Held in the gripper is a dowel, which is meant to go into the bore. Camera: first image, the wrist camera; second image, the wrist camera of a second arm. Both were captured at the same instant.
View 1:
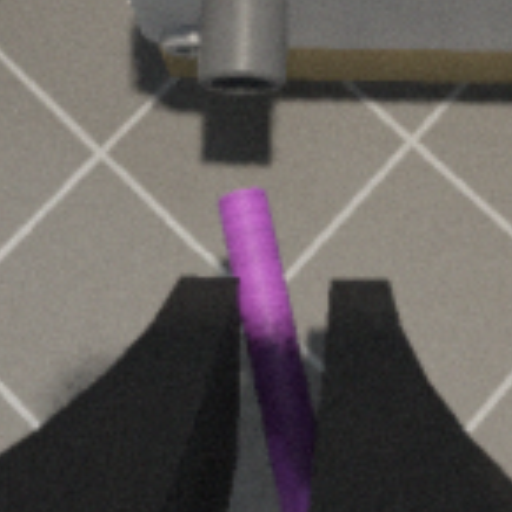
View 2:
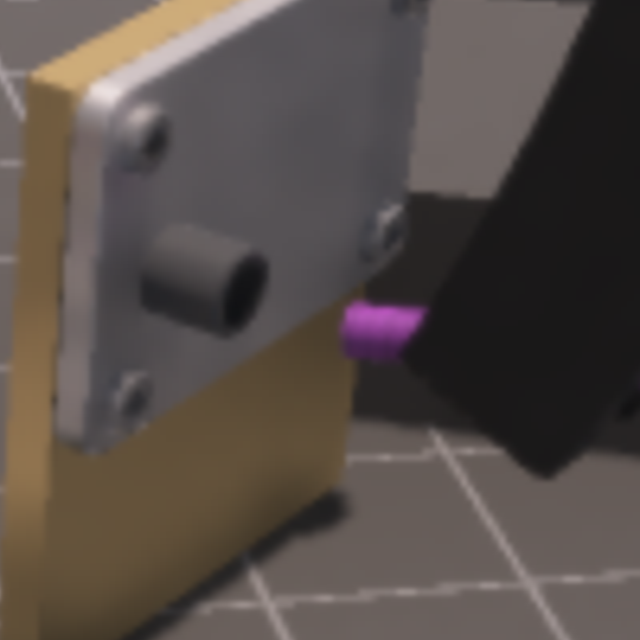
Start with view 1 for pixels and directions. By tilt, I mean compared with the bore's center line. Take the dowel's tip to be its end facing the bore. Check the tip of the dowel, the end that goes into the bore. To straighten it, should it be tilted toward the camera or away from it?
Toward the camera

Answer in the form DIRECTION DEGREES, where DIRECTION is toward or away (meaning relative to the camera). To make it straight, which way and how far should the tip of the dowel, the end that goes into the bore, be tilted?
toward 7
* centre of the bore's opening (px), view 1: (241, 85)
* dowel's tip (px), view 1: (241, 197)
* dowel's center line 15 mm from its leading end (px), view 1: (273, 348)
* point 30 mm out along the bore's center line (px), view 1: (228, 396)
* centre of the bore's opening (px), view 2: (243, 294)
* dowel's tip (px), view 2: (350, 330)
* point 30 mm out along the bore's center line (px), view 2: (531, 391)
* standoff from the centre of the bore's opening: 11.3 mm
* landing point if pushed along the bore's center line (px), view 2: (245, 295)
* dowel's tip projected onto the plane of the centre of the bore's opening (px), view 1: (246, 86)
